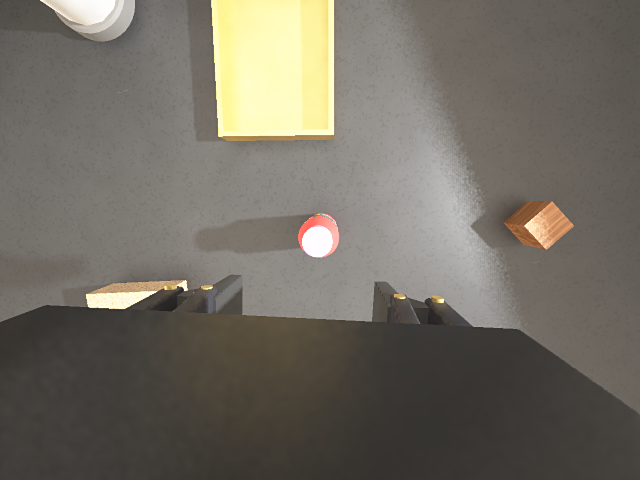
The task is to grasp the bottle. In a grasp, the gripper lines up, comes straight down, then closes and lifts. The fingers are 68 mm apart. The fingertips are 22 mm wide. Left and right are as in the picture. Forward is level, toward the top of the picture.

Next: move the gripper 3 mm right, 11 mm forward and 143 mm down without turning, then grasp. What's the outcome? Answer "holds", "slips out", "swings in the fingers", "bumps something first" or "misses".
holds

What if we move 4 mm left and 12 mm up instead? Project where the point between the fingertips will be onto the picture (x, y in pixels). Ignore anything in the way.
(297, 307)

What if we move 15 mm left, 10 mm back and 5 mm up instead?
(277, 321)

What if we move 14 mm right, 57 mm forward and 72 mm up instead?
(339, 175)

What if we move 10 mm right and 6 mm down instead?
(326, 294)
